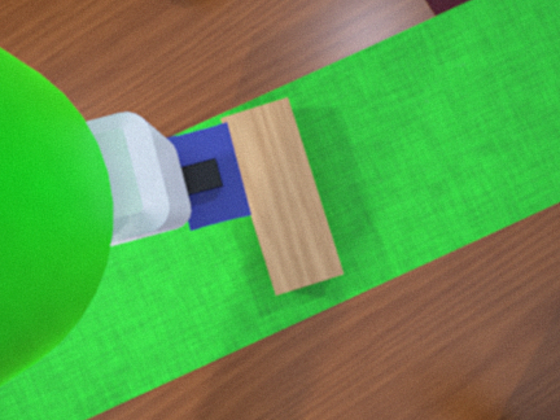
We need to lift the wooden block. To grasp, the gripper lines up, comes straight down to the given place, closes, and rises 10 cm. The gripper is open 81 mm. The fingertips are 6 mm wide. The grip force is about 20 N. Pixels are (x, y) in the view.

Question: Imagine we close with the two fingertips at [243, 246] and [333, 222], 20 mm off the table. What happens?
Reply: It's held firmly, and lifts cleanly.
